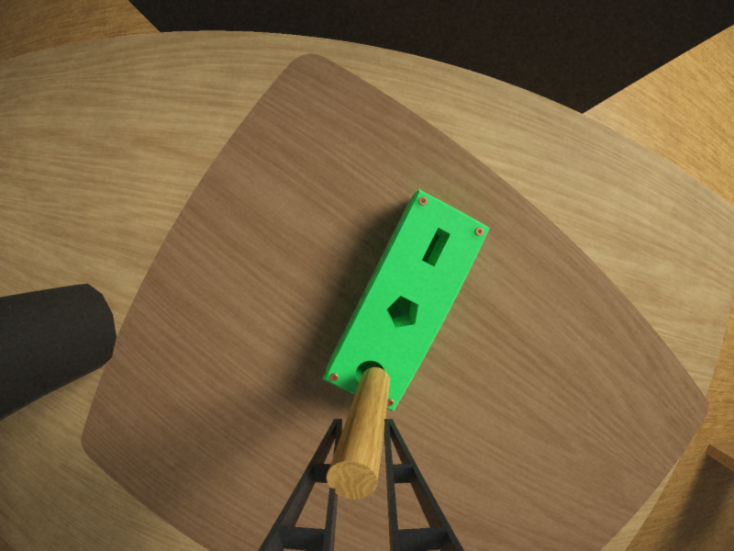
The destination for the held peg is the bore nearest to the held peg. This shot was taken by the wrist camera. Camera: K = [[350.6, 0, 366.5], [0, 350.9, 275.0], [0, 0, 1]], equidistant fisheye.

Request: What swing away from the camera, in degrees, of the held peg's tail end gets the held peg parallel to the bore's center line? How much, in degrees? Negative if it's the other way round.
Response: 0

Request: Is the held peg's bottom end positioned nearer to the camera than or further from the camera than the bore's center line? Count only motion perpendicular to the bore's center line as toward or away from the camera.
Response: further

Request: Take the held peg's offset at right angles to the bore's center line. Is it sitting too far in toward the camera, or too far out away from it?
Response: Too far out away from it

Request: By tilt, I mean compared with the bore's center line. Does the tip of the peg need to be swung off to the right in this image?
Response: No.

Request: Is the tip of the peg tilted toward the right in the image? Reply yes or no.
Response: yes

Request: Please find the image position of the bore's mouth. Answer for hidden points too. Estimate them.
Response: (370, 374)

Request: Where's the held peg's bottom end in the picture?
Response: (375, 381)

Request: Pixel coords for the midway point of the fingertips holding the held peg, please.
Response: (363, 424)

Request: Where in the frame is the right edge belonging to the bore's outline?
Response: (385, 373)

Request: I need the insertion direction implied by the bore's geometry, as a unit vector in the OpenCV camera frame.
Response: [0.00, -0.07, 1.00]

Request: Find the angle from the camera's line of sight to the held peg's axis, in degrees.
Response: 22

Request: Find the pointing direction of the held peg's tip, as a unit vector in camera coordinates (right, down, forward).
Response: [0.10, -0.08, 0.99]

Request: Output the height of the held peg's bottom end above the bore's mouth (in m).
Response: 0.0042

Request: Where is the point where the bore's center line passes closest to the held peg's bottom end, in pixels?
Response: (370, 377)

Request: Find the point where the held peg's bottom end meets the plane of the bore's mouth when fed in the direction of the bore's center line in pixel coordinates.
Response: (375, 378)

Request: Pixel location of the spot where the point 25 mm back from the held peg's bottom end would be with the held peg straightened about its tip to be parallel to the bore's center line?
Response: (376, 398)
